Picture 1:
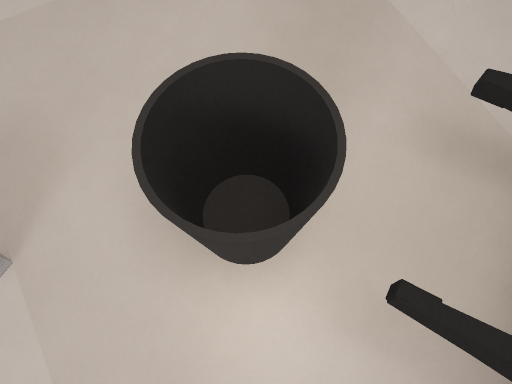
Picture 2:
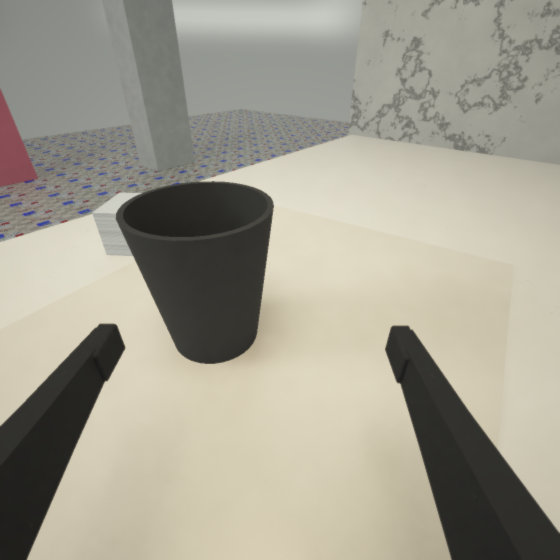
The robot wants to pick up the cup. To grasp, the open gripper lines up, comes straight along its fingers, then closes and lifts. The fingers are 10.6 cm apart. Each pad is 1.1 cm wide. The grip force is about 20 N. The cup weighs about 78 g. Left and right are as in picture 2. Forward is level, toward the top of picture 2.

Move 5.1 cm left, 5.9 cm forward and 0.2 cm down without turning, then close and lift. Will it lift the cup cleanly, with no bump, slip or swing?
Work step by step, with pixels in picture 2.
Open fingertips: (72, 262) and (264, 263)
Their height above the table: 7.3 cm
Way in: clear.
The fingers overlap it by 1.8 cm from their tips.
They meet a corner or a slope.
That's too steep for friction to hold.
Answer: No.
